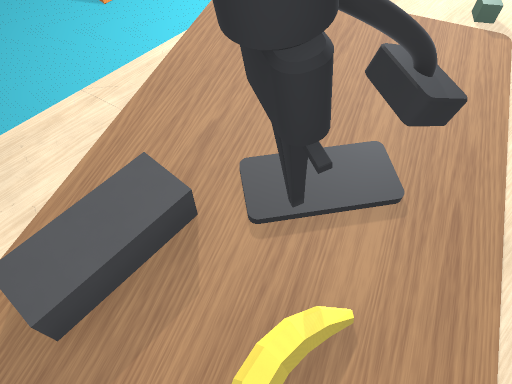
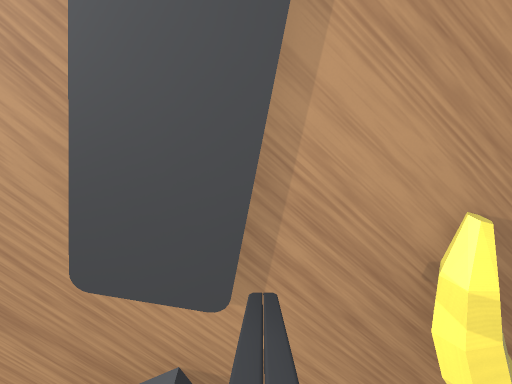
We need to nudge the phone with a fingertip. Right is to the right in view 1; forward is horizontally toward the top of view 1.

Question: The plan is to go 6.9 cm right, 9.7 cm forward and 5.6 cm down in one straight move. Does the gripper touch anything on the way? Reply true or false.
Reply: true
